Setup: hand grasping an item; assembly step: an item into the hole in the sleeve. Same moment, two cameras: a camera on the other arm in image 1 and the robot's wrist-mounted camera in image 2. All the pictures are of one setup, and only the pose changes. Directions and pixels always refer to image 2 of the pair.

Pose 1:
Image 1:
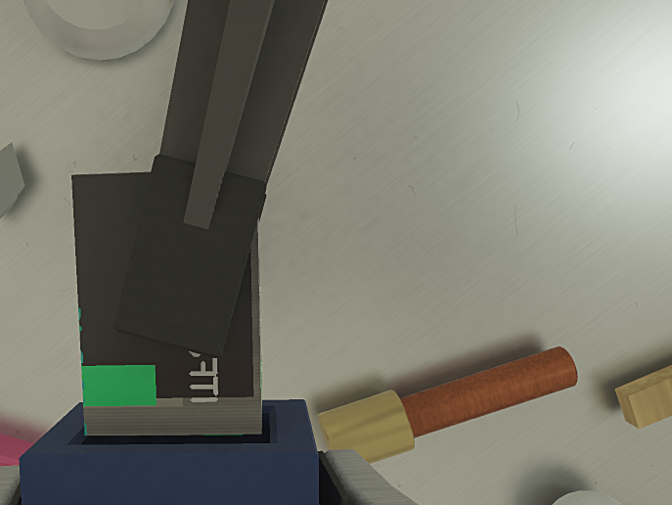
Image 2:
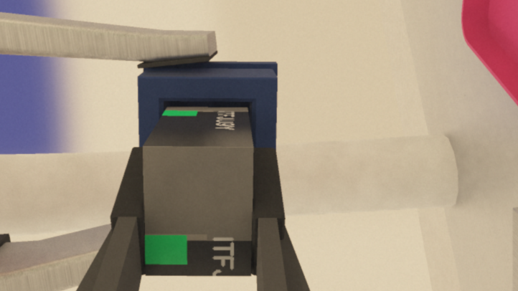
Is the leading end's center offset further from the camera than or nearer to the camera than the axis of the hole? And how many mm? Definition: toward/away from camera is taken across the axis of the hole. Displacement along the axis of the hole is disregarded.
0.0 mm
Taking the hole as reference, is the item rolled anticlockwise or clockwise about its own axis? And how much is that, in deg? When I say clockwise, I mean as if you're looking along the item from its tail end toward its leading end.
0 degrees
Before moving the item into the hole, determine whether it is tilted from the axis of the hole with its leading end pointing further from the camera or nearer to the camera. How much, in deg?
0 degrees
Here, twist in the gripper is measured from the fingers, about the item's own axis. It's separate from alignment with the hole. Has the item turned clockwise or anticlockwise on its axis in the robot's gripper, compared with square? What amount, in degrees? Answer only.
0 degrees
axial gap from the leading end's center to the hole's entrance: 0.7 mm

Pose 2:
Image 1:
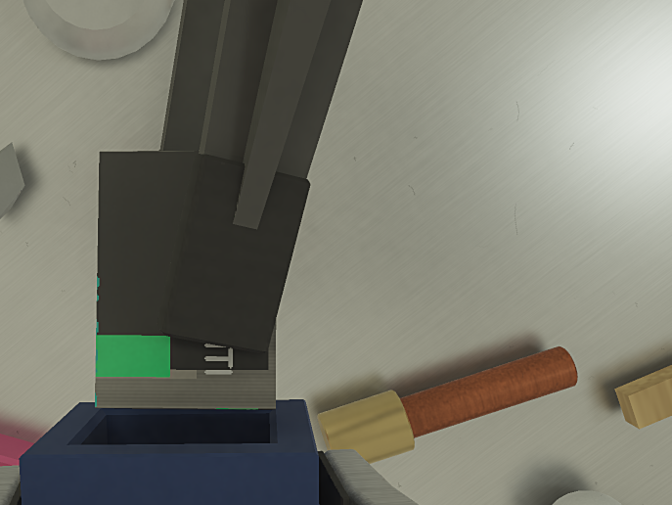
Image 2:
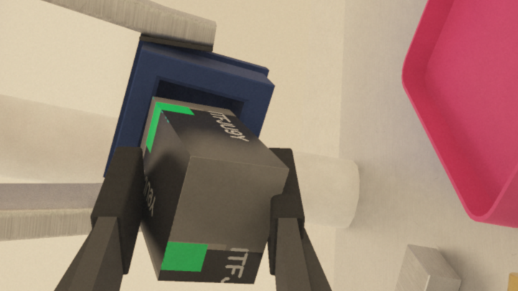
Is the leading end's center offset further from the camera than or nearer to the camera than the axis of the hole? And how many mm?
1.0 mm further
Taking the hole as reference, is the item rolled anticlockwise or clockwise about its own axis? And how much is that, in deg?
2 degrees anticlockwise
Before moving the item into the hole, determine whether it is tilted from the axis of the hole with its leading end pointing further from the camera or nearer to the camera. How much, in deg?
6 degrees nearer
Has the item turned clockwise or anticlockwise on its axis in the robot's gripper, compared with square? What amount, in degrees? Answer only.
15 degrees clockwise
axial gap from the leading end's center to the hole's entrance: 2.7 mm

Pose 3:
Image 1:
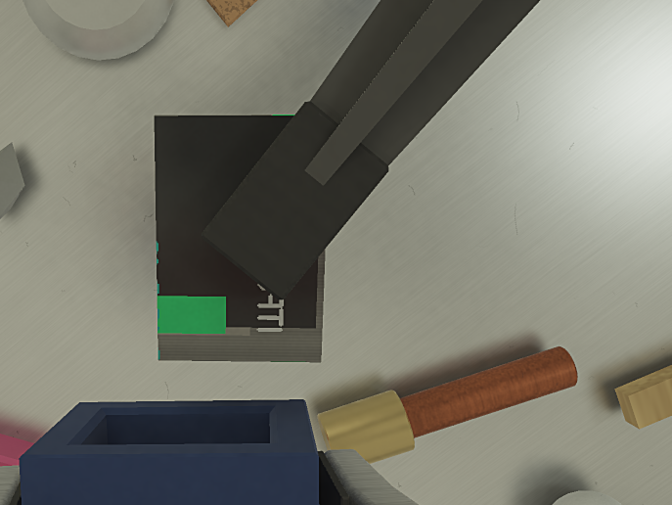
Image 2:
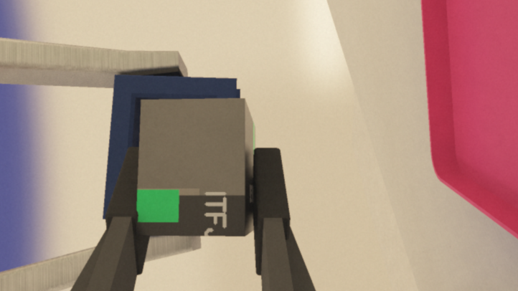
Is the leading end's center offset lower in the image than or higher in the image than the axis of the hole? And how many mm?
9.6 mm lower
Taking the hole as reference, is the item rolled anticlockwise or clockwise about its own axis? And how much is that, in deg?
1 degree anticlockwise
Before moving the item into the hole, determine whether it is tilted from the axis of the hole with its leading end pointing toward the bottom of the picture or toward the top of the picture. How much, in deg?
2 degrees up
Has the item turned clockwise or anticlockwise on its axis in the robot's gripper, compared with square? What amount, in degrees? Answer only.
0 degrees
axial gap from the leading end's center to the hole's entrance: 10.4 mm

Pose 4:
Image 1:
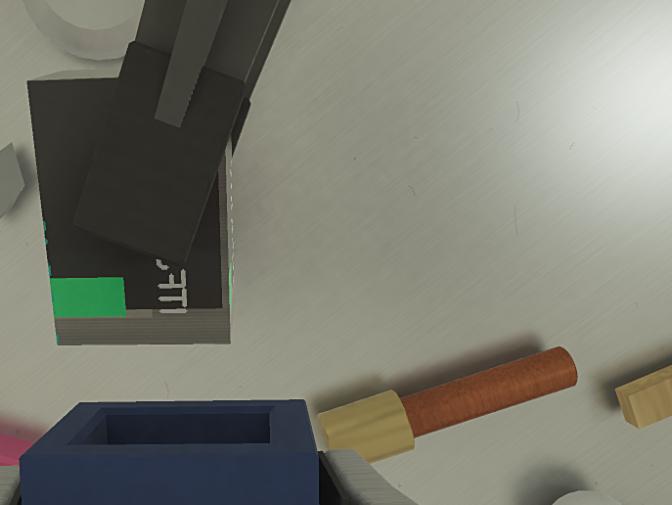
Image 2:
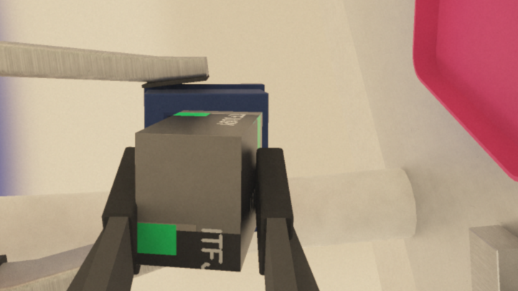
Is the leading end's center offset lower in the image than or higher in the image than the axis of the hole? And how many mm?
4.3 mm higher
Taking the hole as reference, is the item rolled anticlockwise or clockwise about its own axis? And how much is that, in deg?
0 degrees
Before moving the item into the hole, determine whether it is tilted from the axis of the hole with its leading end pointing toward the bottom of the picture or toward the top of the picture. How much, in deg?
0 degrees
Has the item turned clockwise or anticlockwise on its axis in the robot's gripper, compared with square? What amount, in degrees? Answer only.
0 degrees
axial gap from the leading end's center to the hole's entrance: 16.1 mm
